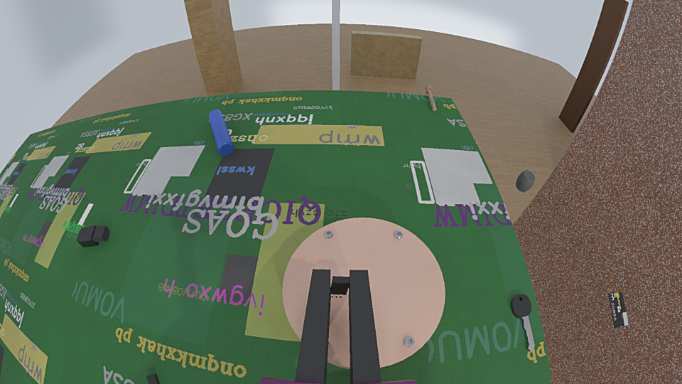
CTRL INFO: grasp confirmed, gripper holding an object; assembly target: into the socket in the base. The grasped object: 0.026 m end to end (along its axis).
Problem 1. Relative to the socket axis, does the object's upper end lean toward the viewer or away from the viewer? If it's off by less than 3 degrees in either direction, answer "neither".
neither
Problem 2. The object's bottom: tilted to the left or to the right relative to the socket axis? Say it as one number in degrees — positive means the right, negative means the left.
-4
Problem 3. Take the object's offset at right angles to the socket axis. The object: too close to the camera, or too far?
Too close
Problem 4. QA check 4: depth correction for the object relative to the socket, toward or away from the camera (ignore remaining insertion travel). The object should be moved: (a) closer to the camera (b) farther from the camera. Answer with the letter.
b
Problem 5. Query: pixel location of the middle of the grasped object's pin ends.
[337, 295]
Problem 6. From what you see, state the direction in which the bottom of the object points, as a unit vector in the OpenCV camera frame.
[-0.09, 0.65, 0.76]
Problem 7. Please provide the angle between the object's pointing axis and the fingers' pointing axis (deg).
60 degrees
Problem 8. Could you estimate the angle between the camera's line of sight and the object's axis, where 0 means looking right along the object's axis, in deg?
18 degrees
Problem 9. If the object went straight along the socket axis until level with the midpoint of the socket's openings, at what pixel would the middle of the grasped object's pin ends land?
[337, 299]
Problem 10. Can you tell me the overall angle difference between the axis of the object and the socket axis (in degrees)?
4 degrees
